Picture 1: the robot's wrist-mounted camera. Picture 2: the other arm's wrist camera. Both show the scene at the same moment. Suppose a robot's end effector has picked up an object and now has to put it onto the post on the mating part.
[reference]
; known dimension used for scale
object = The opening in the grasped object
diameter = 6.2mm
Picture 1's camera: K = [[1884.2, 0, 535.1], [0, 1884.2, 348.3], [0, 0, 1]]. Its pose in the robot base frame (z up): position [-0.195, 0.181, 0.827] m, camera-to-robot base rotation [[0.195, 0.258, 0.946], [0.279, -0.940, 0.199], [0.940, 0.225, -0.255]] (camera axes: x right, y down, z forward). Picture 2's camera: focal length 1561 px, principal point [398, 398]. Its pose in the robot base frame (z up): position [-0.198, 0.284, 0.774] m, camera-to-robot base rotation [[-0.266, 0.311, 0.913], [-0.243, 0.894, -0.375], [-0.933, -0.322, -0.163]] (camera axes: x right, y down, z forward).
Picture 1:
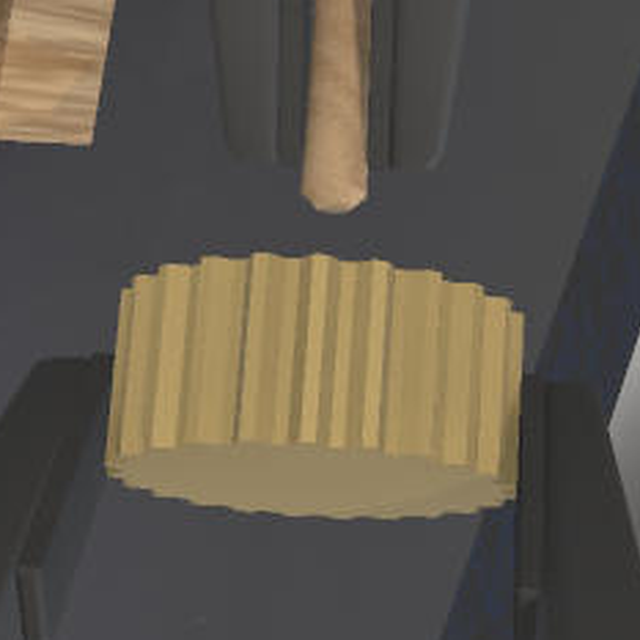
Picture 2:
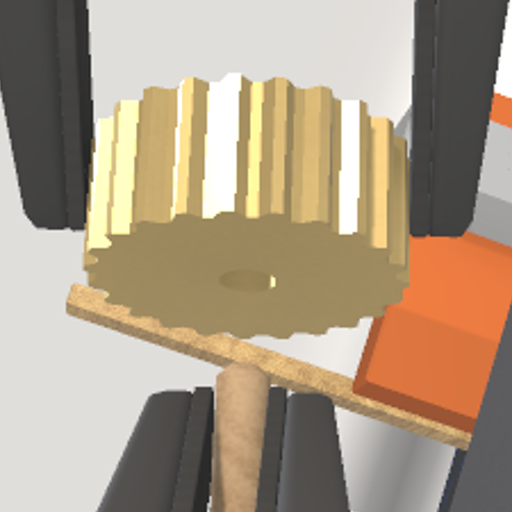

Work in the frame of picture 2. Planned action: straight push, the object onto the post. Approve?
Yes. It's lined up and straight, so slide it straight on.

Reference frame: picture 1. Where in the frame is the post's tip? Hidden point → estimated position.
[332, 206]

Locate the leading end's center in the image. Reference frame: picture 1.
[325, 314]

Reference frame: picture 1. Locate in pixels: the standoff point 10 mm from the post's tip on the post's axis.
[325, 312]

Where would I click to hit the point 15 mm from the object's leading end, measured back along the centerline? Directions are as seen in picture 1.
[313, 479]

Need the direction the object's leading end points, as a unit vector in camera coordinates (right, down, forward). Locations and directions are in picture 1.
[0.04, -0.97, 0.26]

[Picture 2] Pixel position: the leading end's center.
[247, 281]

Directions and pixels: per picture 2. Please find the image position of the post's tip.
[243, 367]

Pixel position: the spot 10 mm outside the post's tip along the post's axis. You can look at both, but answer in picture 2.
[247, 282]

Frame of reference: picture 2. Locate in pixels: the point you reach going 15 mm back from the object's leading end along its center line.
[252, 159]

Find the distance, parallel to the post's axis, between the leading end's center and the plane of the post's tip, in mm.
10.2 mm

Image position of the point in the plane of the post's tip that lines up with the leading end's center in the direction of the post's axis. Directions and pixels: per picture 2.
[243, 367]

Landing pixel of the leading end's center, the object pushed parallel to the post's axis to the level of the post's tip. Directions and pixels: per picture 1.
[332, 206]
